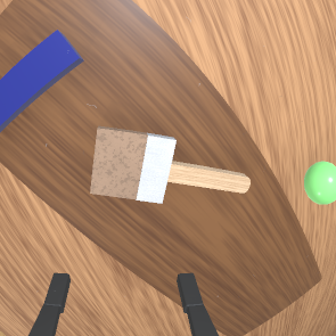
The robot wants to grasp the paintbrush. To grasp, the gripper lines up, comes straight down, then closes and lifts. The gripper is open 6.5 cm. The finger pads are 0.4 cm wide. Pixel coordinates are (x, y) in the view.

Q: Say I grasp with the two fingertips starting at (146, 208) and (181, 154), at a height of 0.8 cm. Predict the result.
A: It's held firmly, and lifts cleanly.
